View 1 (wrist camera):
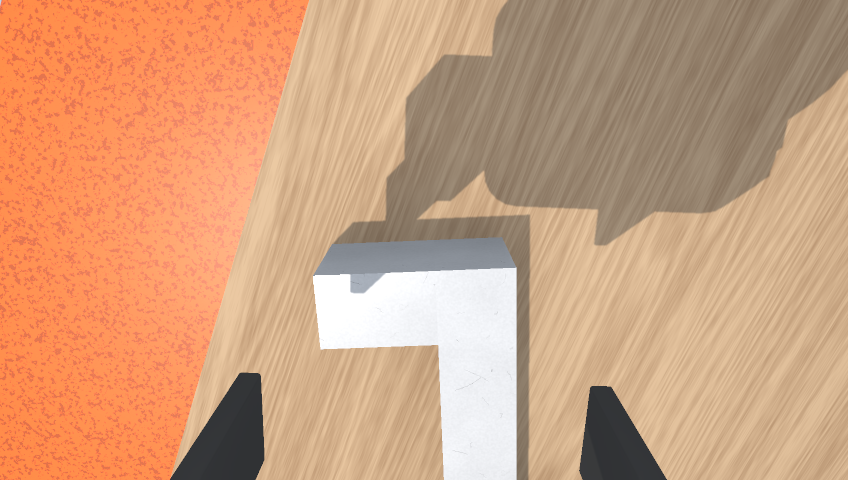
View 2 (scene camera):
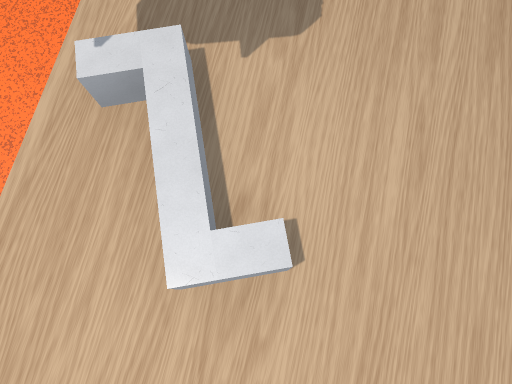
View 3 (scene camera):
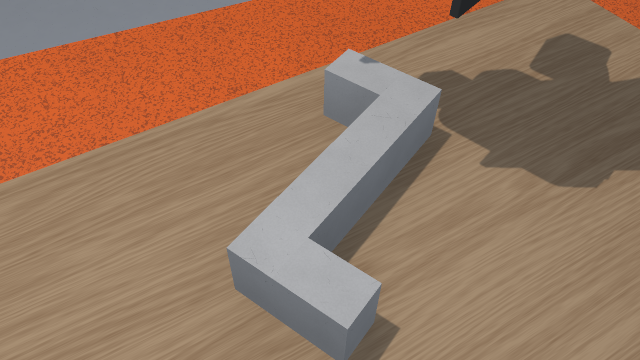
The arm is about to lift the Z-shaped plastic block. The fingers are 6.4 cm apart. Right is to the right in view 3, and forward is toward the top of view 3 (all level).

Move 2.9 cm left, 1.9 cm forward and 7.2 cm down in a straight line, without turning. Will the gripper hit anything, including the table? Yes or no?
Yes
